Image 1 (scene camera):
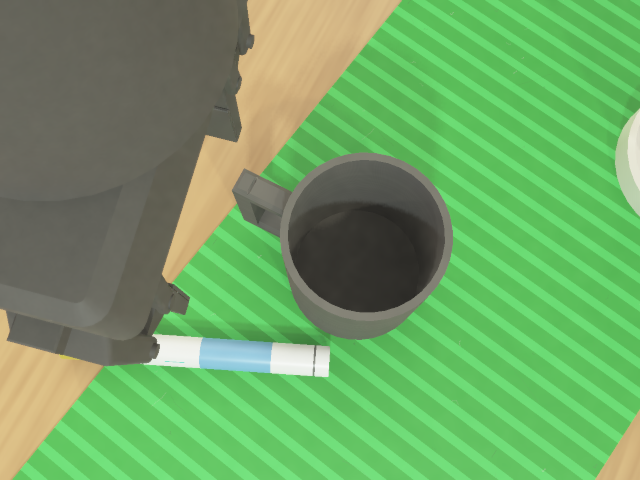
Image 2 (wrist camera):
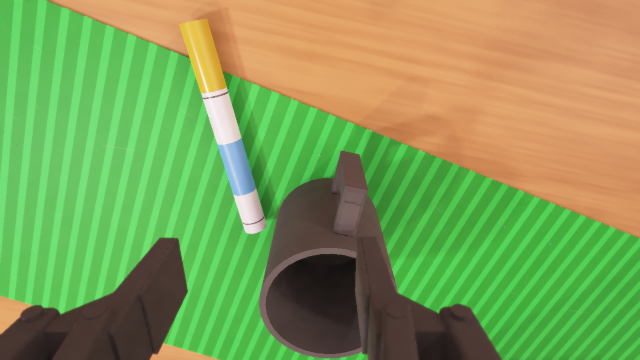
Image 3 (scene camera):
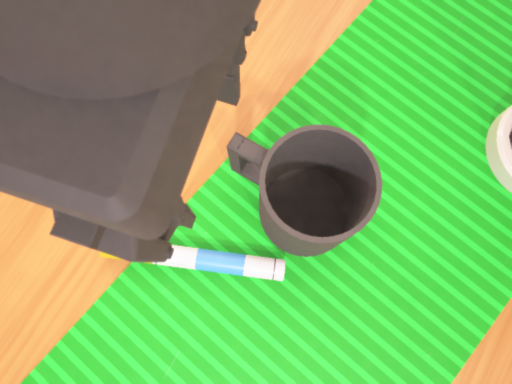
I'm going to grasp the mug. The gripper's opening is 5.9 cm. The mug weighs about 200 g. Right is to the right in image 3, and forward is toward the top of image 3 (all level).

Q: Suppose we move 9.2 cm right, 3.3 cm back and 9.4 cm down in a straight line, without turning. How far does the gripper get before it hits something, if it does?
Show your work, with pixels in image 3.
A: Path of the gripper's tip: [195, 153] to [348, 243]
Height above the table: 14.0 cm to 4.6 cm
After 11.8 cm, a finger hits the mug at [375, 177].
Answer: About 11.8 cm
